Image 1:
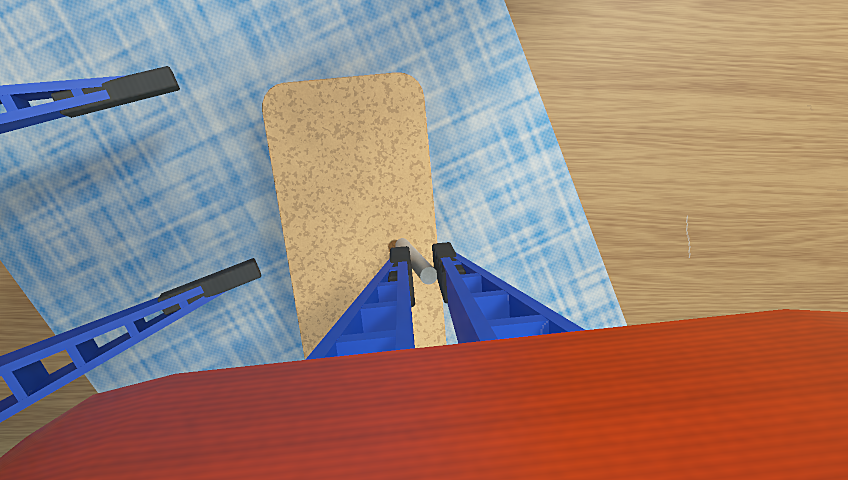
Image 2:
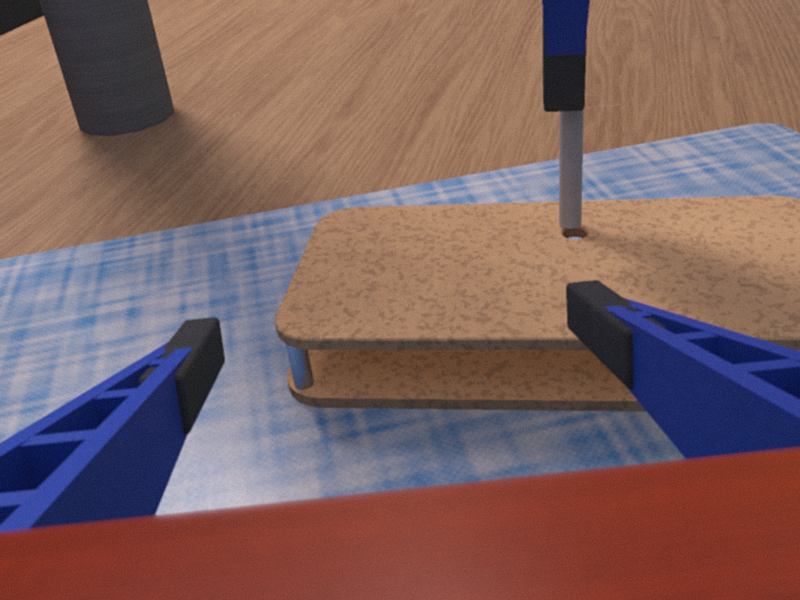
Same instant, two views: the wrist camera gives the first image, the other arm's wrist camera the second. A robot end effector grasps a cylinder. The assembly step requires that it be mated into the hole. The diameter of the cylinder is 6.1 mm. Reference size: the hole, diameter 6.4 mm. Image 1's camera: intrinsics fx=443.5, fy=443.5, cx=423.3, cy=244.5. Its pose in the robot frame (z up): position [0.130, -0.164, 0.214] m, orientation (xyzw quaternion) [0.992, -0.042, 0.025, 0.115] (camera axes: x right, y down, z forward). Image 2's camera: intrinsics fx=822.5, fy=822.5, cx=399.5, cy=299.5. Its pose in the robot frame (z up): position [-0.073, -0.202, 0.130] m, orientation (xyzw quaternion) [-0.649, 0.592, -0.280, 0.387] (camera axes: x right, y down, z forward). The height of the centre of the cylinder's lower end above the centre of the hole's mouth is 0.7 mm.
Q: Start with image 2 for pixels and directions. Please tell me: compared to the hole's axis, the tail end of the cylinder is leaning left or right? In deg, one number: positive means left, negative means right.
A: 0
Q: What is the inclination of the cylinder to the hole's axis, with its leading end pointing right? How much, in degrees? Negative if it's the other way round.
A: 0
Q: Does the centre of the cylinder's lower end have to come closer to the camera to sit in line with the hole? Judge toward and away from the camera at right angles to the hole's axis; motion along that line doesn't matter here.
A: yes
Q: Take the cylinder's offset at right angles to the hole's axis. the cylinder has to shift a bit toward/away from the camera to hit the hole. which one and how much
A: toward, 3.2 mm
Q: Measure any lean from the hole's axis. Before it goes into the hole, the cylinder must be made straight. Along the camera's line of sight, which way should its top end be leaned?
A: Toward the camera
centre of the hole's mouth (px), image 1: (395, 247)
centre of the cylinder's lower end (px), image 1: (402, 244)
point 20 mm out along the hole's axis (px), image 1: (394, 259)
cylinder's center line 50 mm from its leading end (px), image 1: (428, 275)
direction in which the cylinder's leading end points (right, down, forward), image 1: [-0.22, -0.21, 0.95]
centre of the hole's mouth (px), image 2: (575, 232)
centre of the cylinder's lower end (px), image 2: (570, 224)
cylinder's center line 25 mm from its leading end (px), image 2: (571, 132)
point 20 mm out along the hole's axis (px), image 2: (576, 163)
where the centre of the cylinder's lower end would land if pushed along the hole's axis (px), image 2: (570, 226)
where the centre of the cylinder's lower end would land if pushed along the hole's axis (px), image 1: (402, 244)
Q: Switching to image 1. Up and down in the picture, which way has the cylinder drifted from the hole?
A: Up
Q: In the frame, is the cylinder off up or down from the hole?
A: up
